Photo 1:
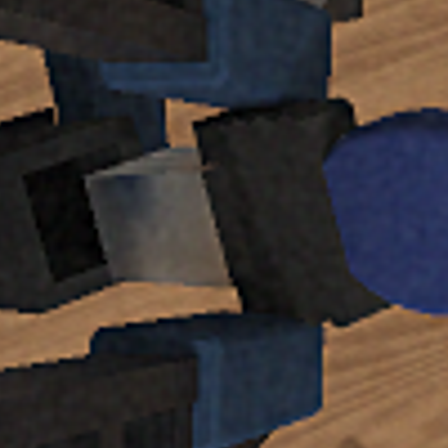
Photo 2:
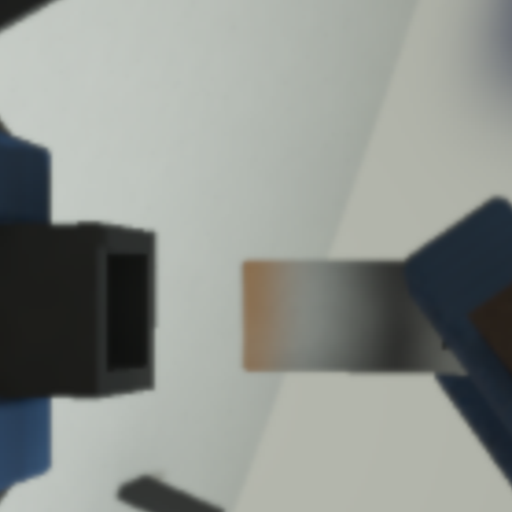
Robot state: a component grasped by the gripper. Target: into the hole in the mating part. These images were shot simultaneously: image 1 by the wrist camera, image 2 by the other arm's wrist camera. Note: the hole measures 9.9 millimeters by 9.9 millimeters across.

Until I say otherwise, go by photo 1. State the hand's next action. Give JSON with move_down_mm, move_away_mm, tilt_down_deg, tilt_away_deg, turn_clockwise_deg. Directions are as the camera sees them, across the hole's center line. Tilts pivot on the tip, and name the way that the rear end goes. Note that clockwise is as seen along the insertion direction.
{"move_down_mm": -0.1, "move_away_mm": 0.4, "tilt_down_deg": -1, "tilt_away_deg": 0, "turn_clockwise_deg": 0}
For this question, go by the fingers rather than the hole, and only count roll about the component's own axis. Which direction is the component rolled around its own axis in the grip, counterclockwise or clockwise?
Counterclockwise
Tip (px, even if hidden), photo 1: [140, 212]
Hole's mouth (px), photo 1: [86, 212]
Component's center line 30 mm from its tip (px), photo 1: [355, 212]
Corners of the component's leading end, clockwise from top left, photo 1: [83, 179], [169, 149], [194, 244], [111, 276]
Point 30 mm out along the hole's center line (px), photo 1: [270, 207]
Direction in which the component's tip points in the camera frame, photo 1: [-0.62, -0.03, 0.78]
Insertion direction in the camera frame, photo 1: [-0.62, -0.02, 0.79]
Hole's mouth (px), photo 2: [128, 310]
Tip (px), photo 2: [254, 315]
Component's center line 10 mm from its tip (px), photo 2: [376, 316]
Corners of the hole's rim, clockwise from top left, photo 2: [107, 248], [147, 253], [147, 366], [107, 371]
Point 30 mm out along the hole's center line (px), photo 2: [489, 312]
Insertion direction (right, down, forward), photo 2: [-0.94, -0.02, 0.35]
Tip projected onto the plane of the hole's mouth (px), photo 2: [128, 315]
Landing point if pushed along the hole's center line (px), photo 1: [82, 213]
